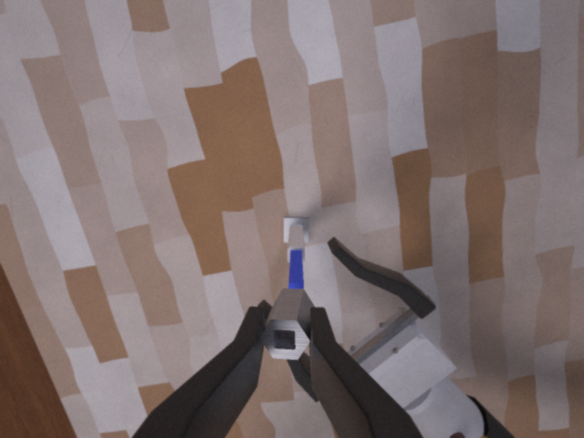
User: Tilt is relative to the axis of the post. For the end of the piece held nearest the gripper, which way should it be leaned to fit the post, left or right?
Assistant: right
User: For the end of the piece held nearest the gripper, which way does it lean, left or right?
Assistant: left
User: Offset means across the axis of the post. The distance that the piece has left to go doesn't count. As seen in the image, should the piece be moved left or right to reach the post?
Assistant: Right
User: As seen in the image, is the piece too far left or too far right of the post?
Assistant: Too far left
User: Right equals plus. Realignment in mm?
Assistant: 1.2 mm
